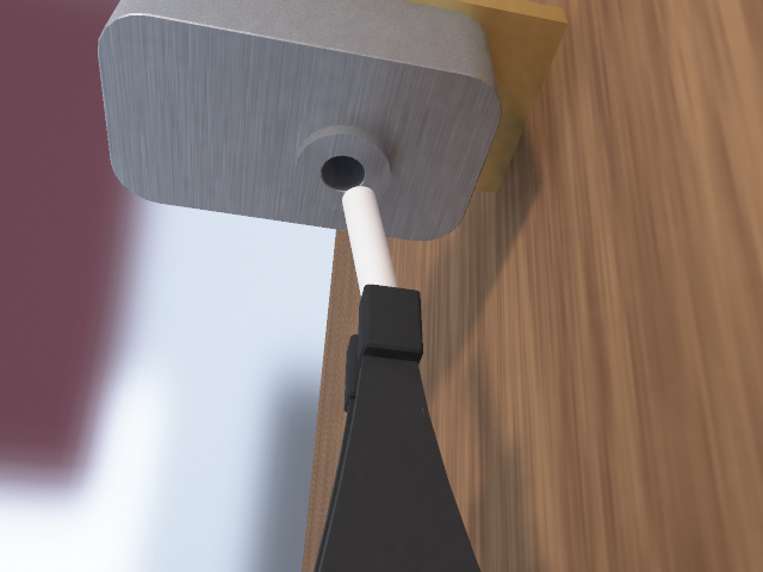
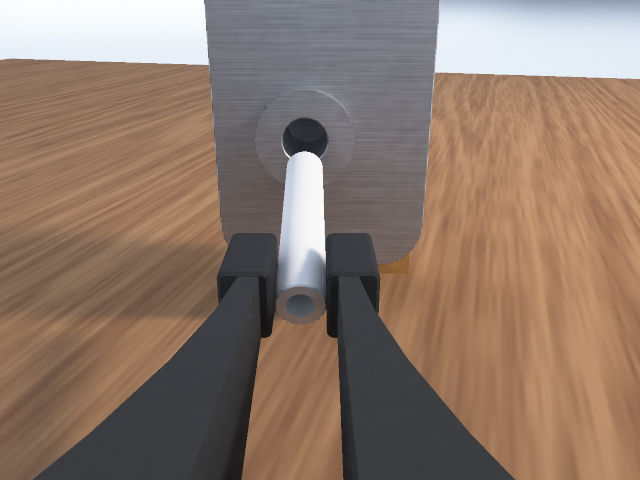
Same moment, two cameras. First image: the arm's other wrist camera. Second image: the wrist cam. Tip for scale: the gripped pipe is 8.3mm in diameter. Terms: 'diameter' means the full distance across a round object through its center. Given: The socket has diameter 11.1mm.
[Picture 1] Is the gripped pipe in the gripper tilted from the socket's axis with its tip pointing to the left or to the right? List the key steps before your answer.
Tip at (358, 199)
20 mm back along its center line: (371, 256)
If it were straight, that would be at (356, 256)
The difference has a component of 15.1 px to the right
At about 4.4 px/mm, that's 15.1 / 4.4 = 3.4 mm
Its rear end leans asin(3.4 / 20) = 10° that way, so its tip points to the left
Answer: left
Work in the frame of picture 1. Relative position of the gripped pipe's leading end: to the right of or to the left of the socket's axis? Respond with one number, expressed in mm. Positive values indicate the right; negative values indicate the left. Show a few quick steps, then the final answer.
Tip at (358, 199), socket at (343, 174)
Gap along the axis ≈ 9.0 mm
Pushed straight in, it lands at (359, 176)
Its miss has a component of 16.5 px to the right
Scale that way ≈ 3.91 px/mm
Offset = 16.5 / 3.91 = 4.2 mm
Answer: 4.2
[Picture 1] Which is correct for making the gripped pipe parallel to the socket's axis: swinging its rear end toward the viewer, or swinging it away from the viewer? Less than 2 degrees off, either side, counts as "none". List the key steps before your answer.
Tip at (358, 199)
20 mm back along its center line: (371, 256)
If it were straight, that would be at (356, 256)
The difference has a component of 0.7 px away from the viewer
At about 3.12 px/mm, that's 0.7 / 3.12 = 0.2 mm
Its rear end leans asin(0.2 / 20) = 1° that way, so its tip points toward the viewer
Answer: none
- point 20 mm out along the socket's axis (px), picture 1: (339, 227)
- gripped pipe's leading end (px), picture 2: (304, 168)
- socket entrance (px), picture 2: (305, 141)
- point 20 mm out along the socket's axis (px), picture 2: (302, 162)
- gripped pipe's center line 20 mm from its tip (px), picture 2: (303, 211)
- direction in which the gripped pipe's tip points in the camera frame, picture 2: [-0.01, -0.55, 0.84]
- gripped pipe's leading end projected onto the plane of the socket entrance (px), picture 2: (305, 158)
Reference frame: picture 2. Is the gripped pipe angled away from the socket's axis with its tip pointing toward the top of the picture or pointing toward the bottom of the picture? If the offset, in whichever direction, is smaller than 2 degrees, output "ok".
up
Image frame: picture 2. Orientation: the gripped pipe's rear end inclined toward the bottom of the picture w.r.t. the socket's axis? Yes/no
yes
